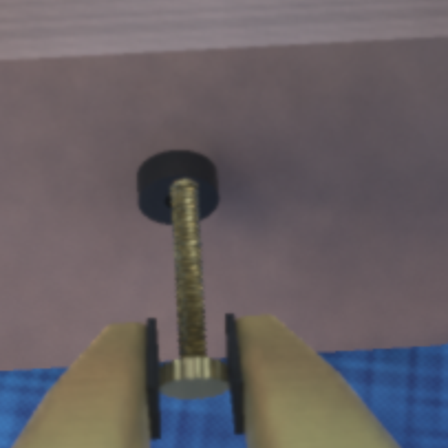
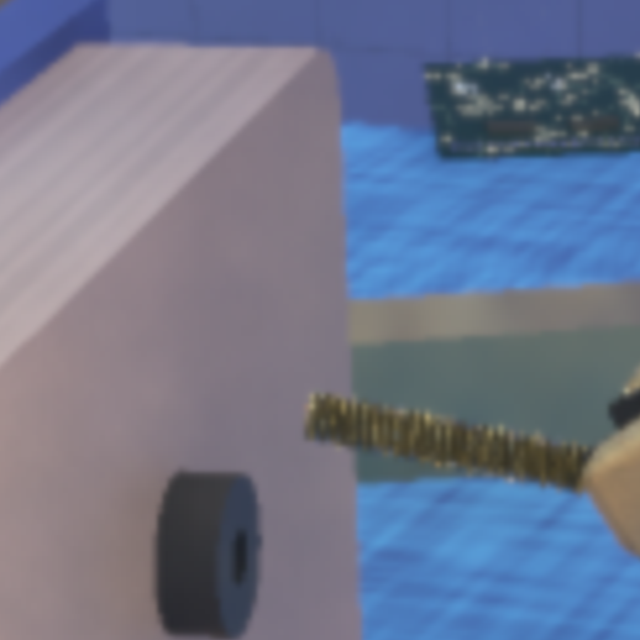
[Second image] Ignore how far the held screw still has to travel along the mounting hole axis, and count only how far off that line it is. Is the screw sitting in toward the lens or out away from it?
in
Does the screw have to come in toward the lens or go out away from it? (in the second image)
out
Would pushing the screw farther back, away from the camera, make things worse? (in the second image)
No
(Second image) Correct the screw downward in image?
Yes
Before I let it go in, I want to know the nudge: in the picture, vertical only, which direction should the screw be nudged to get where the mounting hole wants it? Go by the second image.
Down
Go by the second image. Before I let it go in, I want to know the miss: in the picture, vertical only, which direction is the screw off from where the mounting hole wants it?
Up
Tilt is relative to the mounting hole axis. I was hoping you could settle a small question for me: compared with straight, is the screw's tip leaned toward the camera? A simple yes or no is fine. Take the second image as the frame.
Yes
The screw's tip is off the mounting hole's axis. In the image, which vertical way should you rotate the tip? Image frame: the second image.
Down
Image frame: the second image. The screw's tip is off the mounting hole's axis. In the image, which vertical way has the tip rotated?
Up
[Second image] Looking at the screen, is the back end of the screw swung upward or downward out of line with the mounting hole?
downward
